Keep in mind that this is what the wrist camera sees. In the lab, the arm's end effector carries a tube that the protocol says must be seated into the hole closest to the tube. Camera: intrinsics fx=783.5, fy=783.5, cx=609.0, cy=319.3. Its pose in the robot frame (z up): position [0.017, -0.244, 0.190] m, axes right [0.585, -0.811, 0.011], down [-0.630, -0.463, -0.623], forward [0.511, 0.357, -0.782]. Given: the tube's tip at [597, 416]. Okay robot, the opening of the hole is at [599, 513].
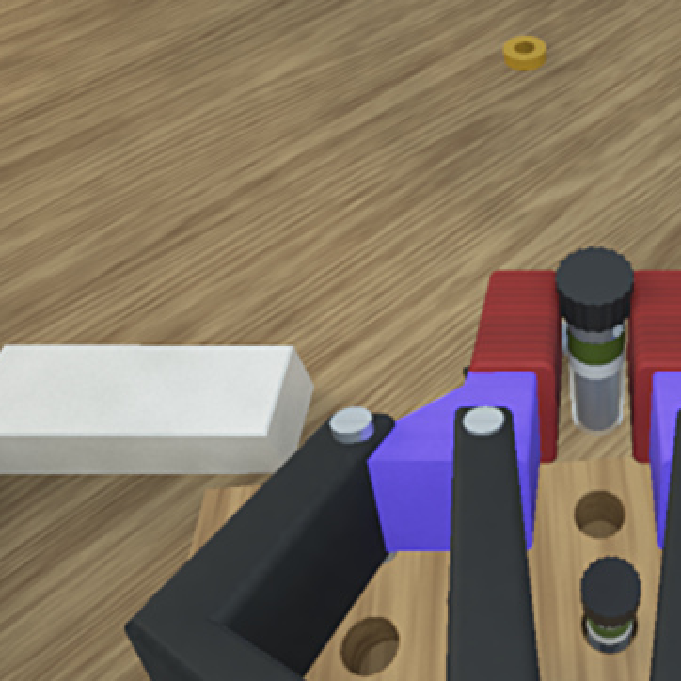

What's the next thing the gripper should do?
It's lined up and straight, so slide it straight in.

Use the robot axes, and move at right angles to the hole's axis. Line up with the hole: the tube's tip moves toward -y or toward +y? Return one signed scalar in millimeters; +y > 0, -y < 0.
-0.2

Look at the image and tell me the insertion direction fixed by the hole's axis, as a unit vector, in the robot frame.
[0.00, 0.00, -1.00]

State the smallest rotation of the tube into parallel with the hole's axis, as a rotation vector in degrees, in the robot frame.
[1, 0, 0]

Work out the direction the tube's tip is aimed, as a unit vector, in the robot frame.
[0.00, -0.01, -1.00]
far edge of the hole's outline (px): [599, 490]
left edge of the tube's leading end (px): [575, 416]
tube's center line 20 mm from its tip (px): [596, 353]
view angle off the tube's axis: 32°
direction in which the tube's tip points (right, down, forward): [0.00, 0.63, 0.78]
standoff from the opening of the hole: 43.0 mm
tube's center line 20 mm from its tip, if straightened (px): [597, 353]
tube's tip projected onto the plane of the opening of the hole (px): [597, 514]
